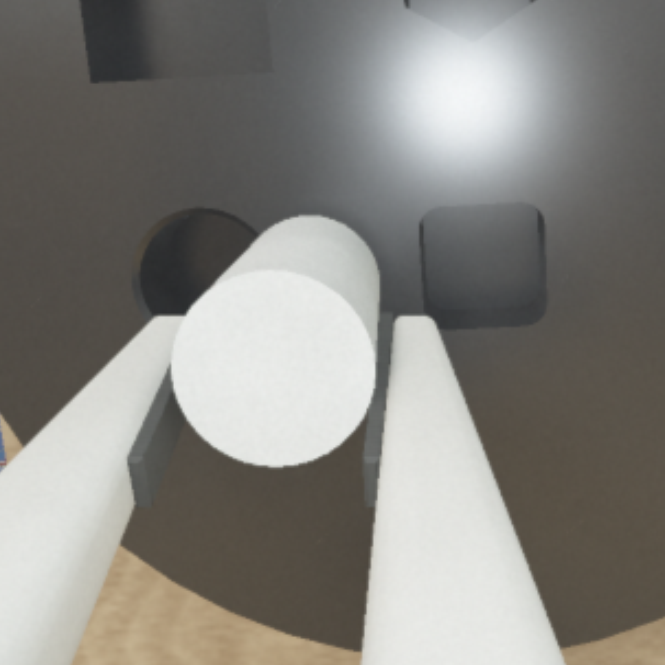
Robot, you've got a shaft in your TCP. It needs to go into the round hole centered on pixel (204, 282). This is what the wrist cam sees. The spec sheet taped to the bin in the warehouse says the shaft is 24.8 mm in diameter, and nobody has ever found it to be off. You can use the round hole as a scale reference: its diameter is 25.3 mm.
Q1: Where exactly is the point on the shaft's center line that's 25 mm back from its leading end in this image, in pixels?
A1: [299, 312]
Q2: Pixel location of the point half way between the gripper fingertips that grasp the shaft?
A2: [295, 333]
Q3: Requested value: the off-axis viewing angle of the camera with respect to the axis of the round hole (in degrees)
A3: 17
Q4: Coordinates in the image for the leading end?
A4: [311, 284]
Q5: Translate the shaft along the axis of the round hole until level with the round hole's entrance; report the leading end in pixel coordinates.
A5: [316, 278]
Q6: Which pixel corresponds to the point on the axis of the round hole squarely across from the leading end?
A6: [195, 288]
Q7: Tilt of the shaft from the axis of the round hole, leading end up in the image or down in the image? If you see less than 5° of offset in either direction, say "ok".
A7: ok
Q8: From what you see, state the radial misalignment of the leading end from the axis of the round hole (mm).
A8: 21.0
